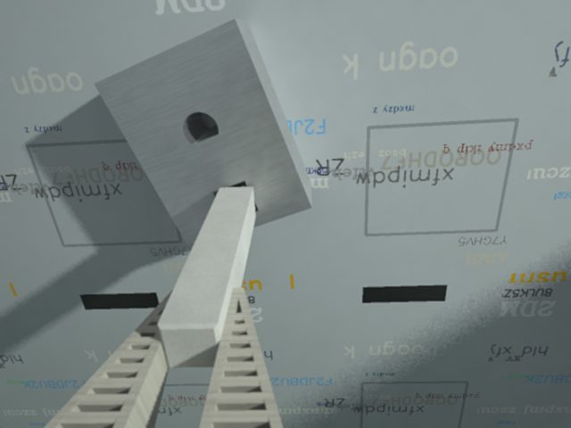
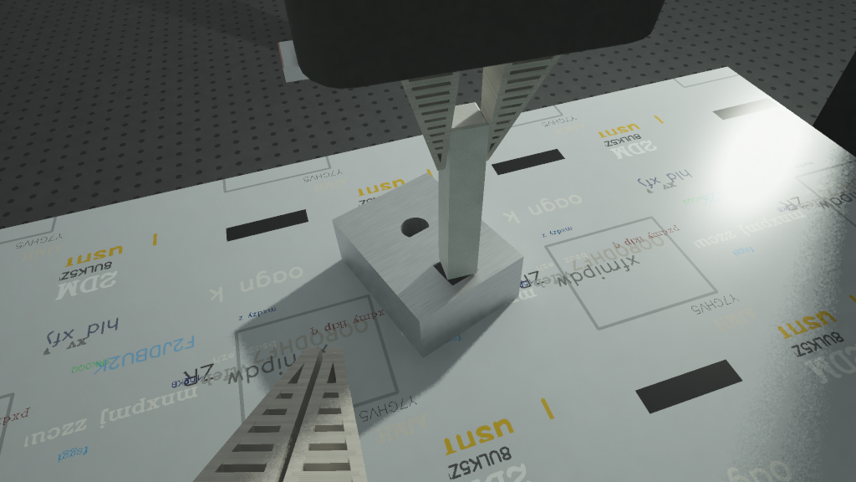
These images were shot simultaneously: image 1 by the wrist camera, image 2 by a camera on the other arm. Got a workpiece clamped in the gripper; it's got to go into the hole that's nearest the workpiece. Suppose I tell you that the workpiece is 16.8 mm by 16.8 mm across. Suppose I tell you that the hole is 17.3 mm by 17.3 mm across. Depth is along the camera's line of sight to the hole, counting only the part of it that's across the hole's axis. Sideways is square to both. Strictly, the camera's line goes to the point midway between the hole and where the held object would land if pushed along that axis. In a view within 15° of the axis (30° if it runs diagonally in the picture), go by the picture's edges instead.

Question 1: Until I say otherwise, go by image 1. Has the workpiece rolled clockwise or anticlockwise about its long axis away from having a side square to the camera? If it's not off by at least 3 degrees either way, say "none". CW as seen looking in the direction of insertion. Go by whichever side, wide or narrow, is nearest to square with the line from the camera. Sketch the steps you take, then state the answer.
Across its tip, its midline runs from (224, 201) to (252, 201)
Square to the camera, that would run from (224, 197) to (252, 205)
So it's rolled about 21° anticlockwise
Answer: anticlockwise

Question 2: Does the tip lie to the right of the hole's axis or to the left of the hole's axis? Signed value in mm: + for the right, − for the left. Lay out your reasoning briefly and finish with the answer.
Tip at (238, 201), hole at (236, 201)
Gap along the axis ≈ 0.5 mm
Pushed straight in, it lands at (238, 201)
Its miss has a component of 1.9 px to the right
Scale that way ≈ 1.96 px/mm
Offset = 1.9 / 1.96 = 1.0 mm
Answer: 1.0

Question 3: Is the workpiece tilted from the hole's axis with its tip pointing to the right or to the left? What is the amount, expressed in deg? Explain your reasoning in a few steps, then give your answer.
Tip at (238, 201)
50 mm back along its center line: (221, 254)
If it were straight, that would be at (217, 252)
The difference has a component of 4.2 px to the right
At about 2.54 px/mm, that's 4.2 / 2.54 = 1.7 mm
Its tail end leans asin(1.7 / 50) = 2° that way, so its tip points to the left
Answer: left, 2 degrees

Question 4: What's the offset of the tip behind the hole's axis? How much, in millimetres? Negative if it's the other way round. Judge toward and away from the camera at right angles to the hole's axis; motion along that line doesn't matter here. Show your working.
Image 1: tip at (238, 201), hole at (236, 201)
Image 2: tip at (457, 266), hole at (455, 267)
Let g be the gap along the axis, d the offset away from image 1's camera, and s the offset to the right in image 1
s ≈ 1.0 mm
In image 1 it looks -0.6 mm out along the axis: 0.44 g + 0.9 d - 0.01 s = -0.6
In image 2 it looks 1.0 mm out along the axis: 0.64 g - 0.76 d - 0.11 s = 1.0
Solving: g = 0.6 mm, d = -1.0 mm
Answer: -1.0

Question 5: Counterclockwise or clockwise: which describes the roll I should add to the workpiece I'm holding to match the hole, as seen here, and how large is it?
Counterclockwise, 20°.

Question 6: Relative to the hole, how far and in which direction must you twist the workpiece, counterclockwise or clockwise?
Twist it 20° counterclockwise.
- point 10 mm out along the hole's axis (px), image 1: (232, 210)
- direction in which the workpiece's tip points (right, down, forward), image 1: [0.02, -0.45, 0.89]
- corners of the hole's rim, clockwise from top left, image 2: (433, 265), (458, 251), (477, 269), (452, 285)
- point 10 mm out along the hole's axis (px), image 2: (455, 255)
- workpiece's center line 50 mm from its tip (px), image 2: (460, 200)
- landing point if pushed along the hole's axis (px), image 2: (457, 266)
